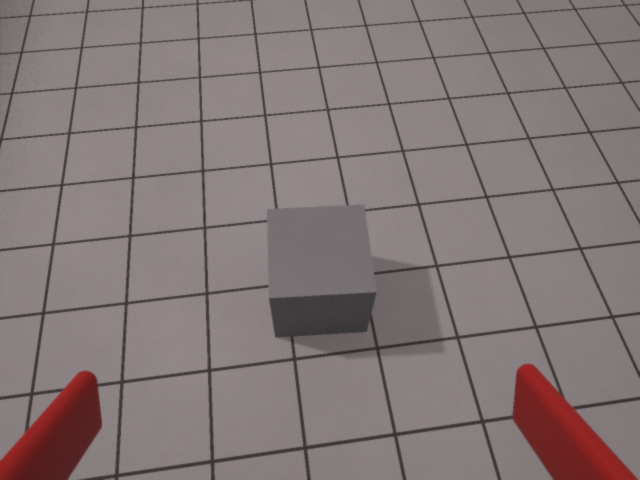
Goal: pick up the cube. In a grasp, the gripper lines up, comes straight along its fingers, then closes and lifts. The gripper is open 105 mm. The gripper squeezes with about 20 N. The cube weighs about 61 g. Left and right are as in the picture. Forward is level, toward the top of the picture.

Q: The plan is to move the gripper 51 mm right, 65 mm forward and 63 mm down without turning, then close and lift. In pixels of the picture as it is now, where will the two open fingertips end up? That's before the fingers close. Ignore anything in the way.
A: (306, 281) and (552, 278)

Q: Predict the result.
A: A finger hits the cube on the way in.

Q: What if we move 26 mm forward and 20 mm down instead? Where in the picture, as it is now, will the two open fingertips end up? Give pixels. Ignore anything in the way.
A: (141, 330) and (475, 326)
